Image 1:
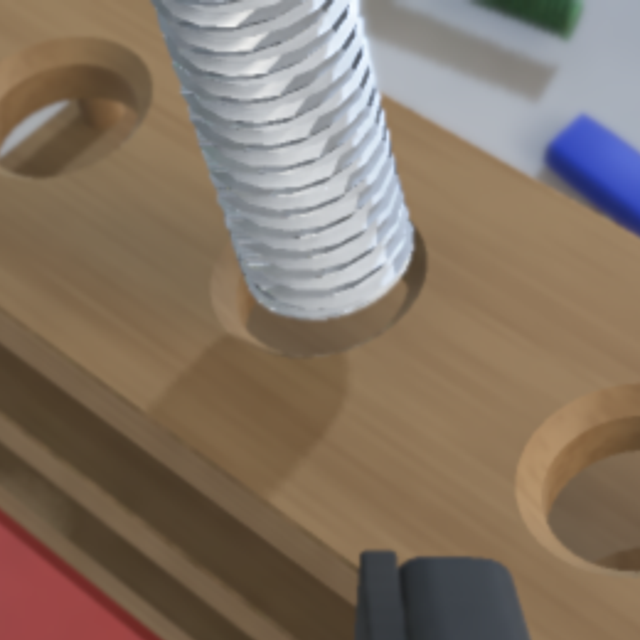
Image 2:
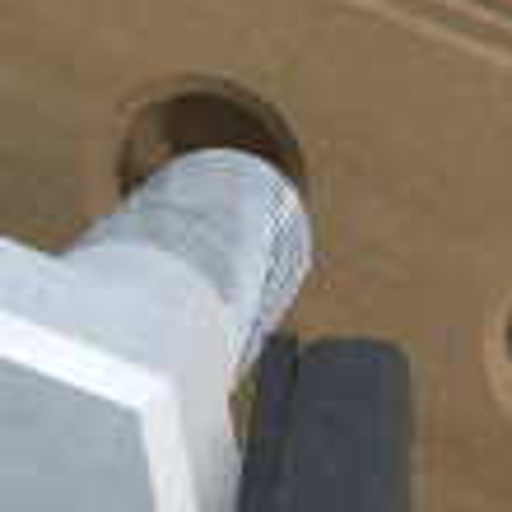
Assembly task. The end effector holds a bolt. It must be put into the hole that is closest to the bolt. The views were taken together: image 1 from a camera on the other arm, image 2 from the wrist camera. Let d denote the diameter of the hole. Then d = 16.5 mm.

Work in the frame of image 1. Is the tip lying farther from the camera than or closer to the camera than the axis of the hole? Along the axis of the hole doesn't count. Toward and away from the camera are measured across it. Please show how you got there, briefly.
Image 1: tip at (328, 257), hole at (317, 273)
Image 2: tip at (223, 235), hole at (194, 187)
Let g be the gap along the axis, d the offset away from image 1's camera, and s the offset to the right in image 1
s ≈ 1.3 mm
In image 1 it looks 1.1 mm out along the axis: 0.69 g + 0.72 d = 1.1
In image 2 it looks 4.6 mm across the axis (right is positive): -0.96 d + 0.26 s = 4.6
Solving: g = 6.2 mm, d = -4.4 mm
Answer: Closer
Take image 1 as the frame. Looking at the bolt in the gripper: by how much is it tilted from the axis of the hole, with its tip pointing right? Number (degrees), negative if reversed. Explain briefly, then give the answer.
Tip at (328, 257)
20 mm back along its center line: (281, 93)
If it were straight, that would be at (288, 93)
The difference has a component of 6.5 px left
At about 12.12 px/mm, that's 6.5 / 12.12 = 0.5 mm
Its rear end leans asin(0.5 / 20) = 1° that way, so its tip points right
Answer: 1
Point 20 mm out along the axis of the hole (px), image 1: (279, 117)
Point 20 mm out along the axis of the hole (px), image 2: (152, 235)
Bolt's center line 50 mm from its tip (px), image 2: (82, 401)
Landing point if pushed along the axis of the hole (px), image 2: (234, 220)
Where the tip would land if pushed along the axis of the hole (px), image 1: (339, 304)
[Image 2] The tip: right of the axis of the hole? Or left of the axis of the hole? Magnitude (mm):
Right, 3.5 mm
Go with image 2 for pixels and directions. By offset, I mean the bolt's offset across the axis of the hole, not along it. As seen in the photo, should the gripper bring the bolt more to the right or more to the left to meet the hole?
It should bring it more to the left.
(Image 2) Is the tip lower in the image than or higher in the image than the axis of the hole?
Lower
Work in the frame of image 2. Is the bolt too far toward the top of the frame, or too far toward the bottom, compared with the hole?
Too far toward the bottom
